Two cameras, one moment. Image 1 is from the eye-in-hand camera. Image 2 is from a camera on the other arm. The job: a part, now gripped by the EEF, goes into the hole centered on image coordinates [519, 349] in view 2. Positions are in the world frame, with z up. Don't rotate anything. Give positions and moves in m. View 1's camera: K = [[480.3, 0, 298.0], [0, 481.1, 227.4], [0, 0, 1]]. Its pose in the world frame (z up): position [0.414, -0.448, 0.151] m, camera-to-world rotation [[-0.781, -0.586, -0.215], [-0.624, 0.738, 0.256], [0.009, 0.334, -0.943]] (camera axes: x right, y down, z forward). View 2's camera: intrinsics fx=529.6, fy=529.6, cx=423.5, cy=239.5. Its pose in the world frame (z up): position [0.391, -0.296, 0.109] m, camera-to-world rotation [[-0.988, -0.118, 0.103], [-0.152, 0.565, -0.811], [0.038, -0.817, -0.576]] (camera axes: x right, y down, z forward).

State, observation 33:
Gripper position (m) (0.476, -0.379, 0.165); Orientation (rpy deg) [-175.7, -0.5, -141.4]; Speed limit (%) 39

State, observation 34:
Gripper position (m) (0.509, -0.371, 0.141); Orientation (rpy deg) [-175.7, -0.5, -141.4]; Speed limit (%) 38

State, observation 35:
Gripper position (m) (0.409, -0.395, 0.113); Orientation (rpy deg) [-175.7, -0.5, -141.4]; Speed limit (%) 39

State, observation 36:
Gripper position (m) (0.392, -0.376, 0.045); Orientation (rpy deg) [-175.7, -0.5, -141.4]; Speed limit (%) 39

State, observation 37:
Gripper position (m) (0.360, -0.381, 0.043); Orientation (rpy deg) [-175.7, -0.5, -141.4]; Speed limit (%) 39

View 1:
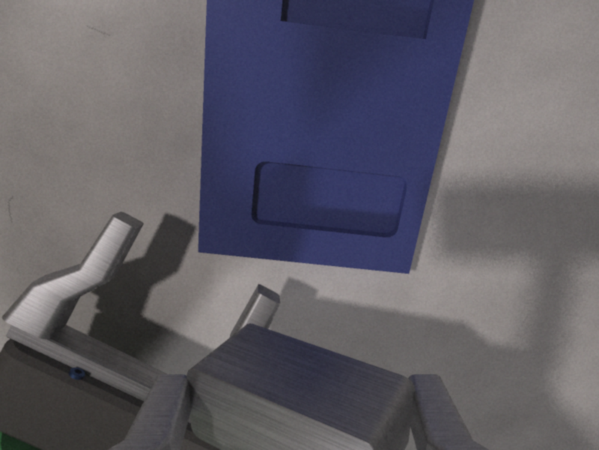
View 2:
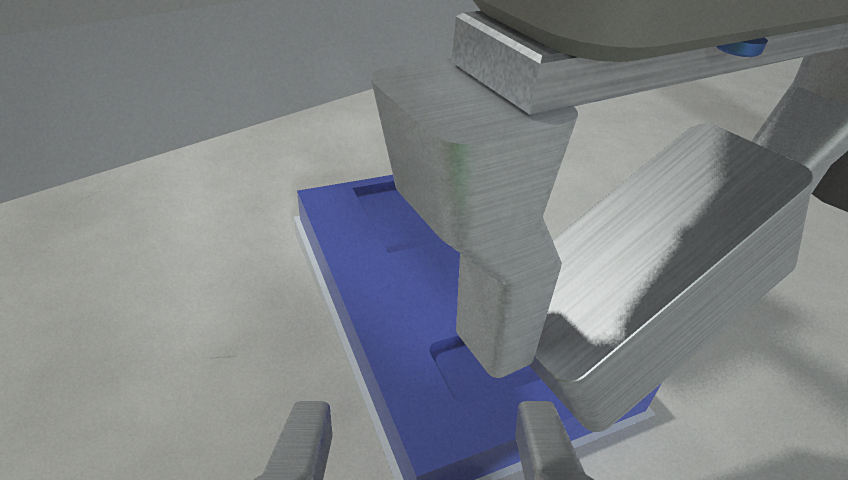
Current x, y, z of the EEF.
(0.360, -0.381, 0.043)
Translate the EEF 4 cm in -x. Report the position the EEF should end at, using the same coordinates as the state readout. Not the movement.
(0.320, -0.381, 0.043)
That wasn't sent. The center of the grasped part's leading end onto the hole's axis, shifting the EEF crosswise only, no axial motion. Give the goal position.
(0.379, -0.411, 0.046)
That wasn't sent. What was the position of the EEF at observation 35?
(0.409, -0.395, 0.113)
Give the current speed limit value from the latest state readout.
39%
